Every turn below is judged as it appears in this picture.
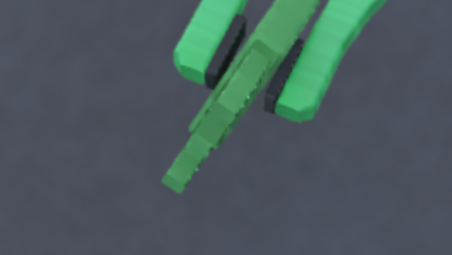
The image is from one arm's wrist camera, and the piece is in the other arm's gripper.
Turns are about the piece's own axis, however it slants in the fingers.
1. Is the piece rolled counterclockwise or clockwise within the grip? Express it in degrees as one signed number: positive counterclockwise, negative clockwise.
-18

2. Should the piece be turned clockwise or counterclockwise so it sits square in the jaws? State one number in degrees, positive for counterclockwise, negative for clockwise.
18
